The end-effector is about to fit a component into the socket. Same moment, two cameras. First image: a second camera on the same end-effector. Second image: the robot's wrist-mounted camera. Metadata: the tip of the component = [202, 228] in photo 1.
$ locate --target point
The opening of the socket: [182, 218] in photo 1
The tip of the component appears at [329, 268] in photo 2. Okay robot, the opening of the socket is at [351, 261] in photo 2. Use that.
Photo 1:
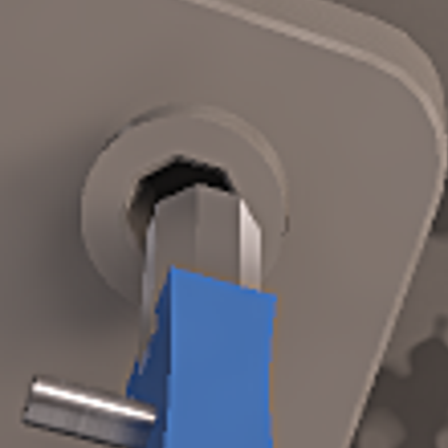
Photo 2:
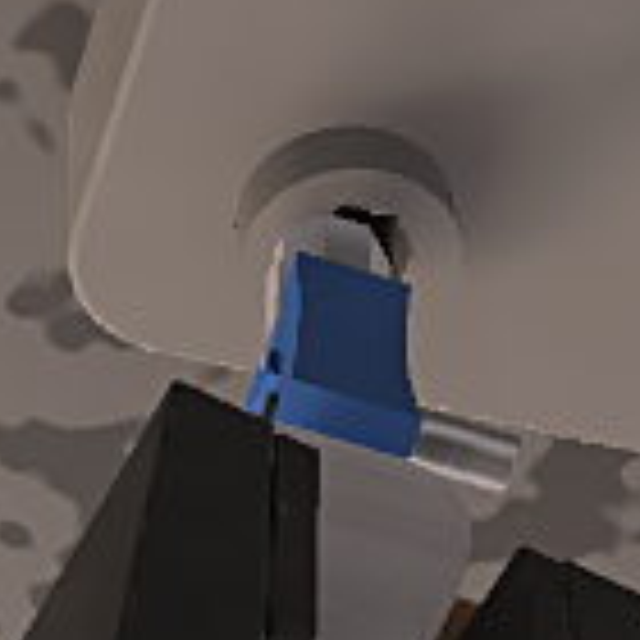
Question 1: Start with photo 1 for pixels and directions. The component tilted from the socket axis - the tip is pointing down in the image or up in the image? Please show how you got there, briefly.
Tip at [202, 228]
20 mm back along its center line: [199, 387]
If it were straight, that would be at [174, 299]
The difference has a component of 92.4 px down in the image
At about 14.92 px/mm, that's 92.4 / 14.92 = 6.2 mm
Its back end leans asin(6.2 / 20) = 18° that way, so its tip points up in the image
So: up
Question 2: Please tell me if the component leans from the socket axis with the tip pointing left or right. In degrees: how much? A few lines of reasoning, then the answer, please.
Tip at [202, 228]
20 mm back along its center line: [199, 387]
If it were straight, that would be at [174, 299]
The difference has a component of 22.4 px right
At about 15.45 px/mm, that's 22.4 / 15.45 = 1.4 mm
Its back end leans asin(1.4 / 20) = 4° that way, so its tip points left
So: left, 4°
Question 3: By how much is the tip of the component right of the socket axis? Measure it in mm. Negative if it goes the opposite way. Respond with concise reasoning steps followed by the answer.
Tip at [202, 228], socket at [182, 218]
Gap along the axis ≈ 1.3 mm
Pushed straight in, it lands at [204, 224]
Its miss has a component of 21.7 px right
Scale that way ≈ 13.71 px/mm
Offset = 21.7 / 13.71 = 1.6 mm
So: +1.6
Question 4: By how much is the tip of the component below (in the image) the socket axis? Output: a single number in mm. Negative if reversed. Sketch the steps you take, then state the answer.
Tip at [202, 228], socket at [182, 218]
Gap along the axis ≈ 1.3 mm
Pushed straight in, it lands at [204, 224]
Its miss has a component of 6.0 px down in the image
Scale that way ≈ 13.45 px/mm
Offset = 6.0 / 13.45 = 0.4 mm
So: +0.4
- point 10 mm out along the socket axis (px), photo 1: [168, 250]
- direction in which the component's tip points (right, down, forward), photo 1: [0.00, -0.57, 0.82]
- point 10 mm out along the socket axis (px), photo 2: [364, 353]
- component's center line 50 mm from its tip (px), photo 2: [326, 590]
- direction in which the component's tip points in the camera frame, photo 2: [-0.01, -0.30, 0.95]
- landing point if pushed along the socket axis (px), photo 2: [327, 257]
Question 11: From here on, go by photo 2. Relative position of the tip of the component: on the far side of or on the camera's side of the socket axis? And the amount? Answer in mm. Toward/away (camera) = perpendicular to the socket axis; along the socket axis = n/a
camera's side, 0.6 mm
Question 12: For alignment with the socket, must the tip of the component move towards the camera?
no
